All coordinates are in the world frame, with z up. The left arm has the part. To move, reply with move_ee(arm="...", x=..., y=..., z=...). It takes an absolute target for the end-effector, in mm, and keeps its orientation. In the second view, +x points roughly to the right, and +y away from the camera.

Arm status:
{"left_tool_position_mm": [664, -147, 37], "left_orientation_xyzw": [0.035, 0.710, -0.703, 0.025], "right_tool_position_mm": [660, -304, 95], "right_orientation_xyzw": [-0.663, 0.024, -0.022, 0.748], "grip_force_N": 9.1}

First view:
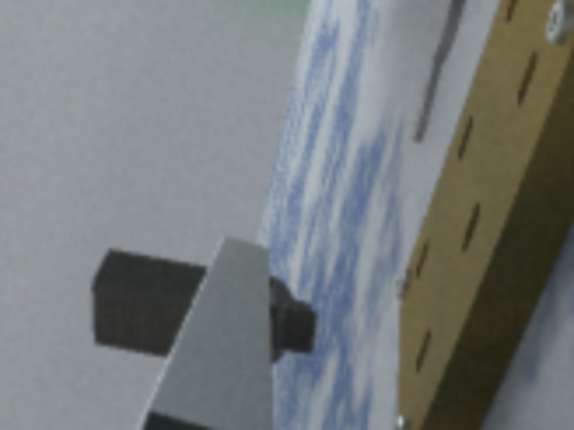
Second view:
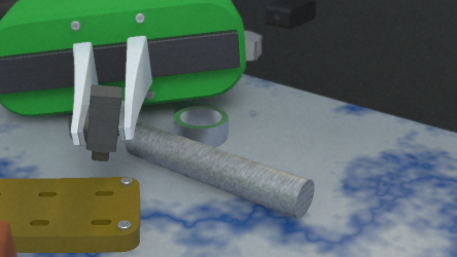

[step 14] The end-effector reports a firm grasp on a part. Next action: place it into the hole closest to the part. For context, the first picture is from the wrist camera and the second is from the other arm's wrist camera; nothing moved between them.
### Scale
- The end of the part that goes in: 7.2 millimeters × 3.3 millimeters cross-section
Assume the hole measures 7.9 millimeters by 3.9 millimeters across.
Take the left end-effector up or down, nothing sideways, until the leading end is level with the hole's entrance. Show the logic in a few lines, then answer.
Now at [664, -147, 37]
Move by [0, 0, -16]
x: 664 + 0 = 664
y: -147 + 0 = -147
z: 37 - 16 = 21
Answer: move_ee(arm="left", x=664, y=-147, z=21)
